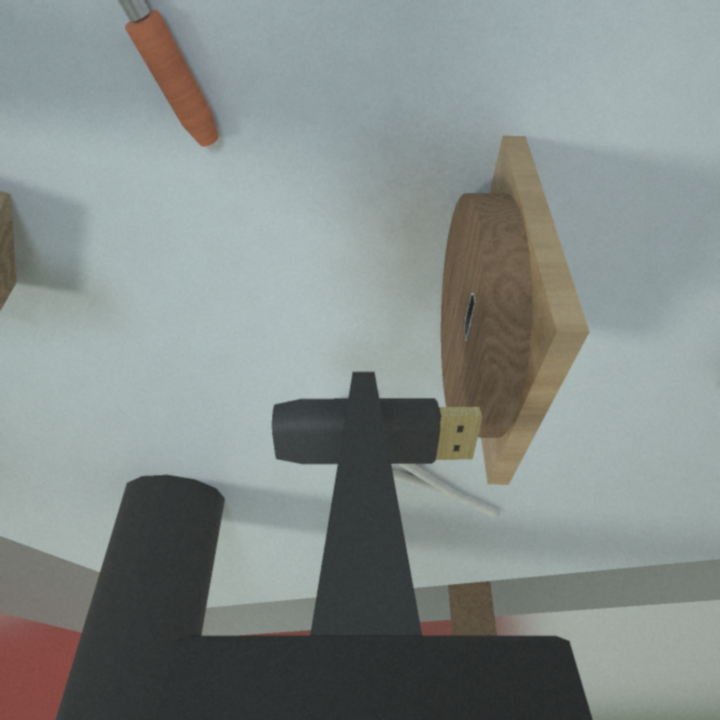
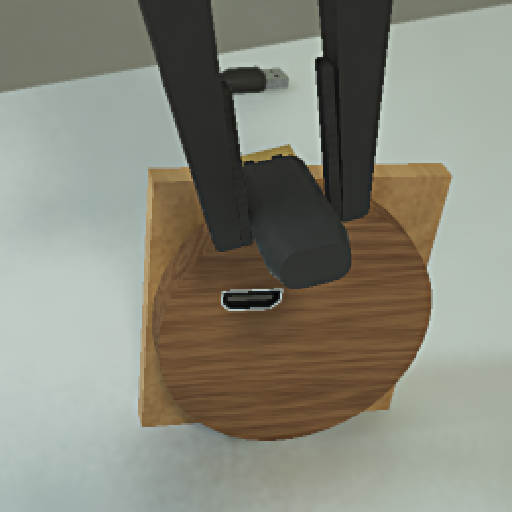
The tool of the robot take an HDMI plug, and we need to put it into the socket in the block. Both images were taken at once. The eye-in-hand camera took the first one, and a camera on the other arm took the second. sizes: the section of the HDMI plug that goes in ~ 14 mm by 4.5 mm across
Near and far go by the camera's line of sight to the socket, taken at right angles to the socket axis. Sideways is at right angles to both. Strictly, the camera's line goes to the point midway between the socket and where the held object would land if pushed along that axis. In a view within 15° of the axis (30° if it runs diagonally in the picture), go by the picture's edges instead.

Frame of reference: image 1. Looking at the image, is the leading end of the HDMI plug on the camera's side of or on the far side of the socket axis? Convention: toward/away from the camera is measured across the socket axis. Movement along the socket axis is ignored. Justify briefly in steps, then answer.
Image 1: tip at [476, 431], socket at [469, 314]
Image 2: tip at [258, 160], socket at [251, 300]
Let g be the gap along the axis, d the offset away from image 1's camera, and s the offset downward in image 1
s ≈ 28.3 mm
In image 1 it looks -2.1 mm out along the axis: 0.98 g + 0.19 d - 0.02 s = -2.1
In image 2 it looks -26.5 mm out along the axis: 0.6 g + 0.71 d - 0.37 s = -26.5
Solving: g = 3.4 mm, d = -25.4 mm
Final answer: camera's side
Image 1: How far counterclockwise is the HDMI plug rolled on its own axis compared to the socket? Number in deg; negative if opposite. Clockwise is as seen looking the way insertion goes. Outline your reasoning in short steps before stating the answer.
Across its tip, its midline runs from [474, 423] to [477, 438]
Matched to the socket, that would run from [474, 422] to [477, 440]
So it's rolled about 13° counterclockwise
Final answer: 13
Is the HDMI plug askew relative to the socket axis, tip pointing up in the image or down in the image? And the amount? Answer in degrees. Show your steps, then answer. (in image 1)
Tip at [476, 431]
30 mm back along its center line: [340, 431]
If it were straight, that would be at [340, 429]
The difference has a component of 1.7 px down in the image
At about 4.52 px/mm, that's 1.7 / 4.52 = 0.4 mm
Its rear end leans asin(0.4 / 30) = 1° that way, so its tip points up in the image
Final answer: 1 degree up
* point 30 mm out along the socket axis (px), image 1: [358, 313]
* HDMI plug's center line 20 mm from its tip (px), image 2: [282, 204]
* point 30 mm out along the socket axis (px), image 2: [282, 375]
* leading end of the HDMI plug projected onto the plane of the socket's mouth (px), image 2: [255, 153]
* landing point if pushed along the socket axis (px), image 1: [490, 431]
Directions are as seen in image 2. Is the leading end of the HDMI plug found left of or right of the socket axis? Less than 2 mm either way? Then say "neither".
right
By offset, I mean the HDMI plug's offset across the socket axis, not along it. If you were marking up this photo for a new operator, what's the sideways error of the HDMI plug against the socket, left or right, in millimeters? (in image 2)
Right, 15.0 mm
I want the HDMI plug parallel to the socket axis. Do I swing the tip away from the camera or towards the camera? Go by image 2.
towards
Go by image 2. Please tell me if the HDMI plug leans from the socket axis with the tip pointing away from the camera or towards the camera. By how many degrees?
2 degrees away
